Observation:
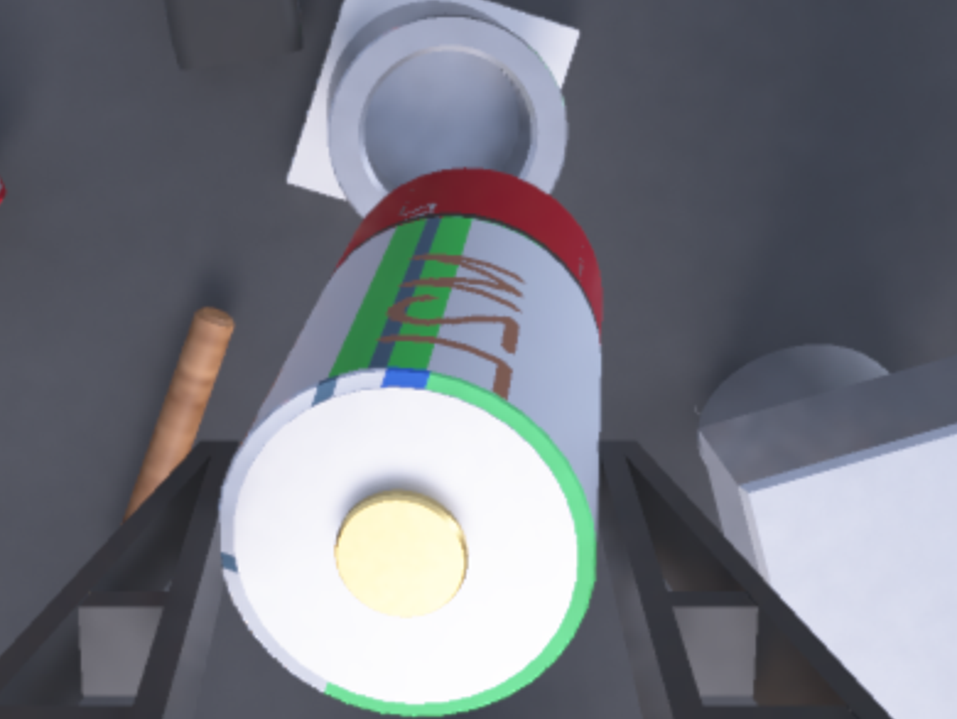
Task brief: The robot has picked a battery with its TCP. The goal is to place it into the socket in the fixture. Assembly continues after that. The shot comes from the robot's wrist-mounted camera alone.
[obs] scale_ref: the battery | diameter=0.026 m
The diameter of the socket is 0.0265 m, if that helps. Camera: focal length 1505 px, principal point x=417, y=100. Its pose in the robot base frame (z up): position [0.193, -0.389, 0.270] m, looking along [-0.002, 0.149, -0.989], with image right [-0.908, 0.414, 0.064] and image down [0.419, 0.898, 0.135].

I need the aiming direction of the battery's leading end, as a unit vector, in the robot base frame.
[-0.21, -0.01, -0.98]
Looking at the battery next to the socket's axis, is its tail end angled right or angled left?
left
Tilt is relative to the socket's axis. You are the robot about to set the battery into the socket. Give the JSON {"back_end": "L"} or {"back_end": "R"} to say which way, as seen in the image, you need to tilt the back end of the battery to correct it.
{"back_end": "R"}
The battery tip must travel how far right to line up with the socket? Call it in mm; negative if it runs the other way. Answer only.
+5.1
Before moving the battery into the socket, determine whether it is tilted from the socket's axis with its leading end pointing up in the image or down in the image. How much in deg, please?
up, 5 degrees
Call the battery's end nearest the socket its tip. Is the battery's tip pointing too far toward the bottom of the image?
No
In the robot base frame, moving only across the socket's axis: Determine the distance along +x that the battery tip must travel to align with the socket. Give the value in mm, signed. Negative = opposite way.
-5.5
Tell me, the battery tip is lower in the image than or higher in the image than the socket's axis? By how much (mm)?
lower, 1.9 mm
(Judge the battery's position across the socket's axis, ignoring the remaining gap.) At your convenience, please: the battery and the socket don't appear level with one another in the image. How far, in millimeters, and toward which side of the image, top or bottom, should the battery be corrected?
Toward the top, 1.9 mm
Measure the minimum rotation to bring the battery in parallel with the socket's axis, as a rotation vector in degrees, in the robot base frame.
[0, -12, 0]
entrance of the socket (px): x=448, y=135
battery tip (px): x=471, y=292
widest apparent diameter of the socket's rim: 168 px
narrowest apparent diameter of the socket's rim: 164 px
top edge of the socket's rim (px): x=448, y=51
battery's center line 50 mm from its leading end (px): x=402, y=549
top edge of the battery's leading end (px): x=470, y=166
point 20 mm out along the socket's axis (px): x=460, y=156
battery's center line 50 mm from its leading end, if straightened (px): x=545, y=487
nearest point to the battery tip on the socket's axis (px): x=522, y=272
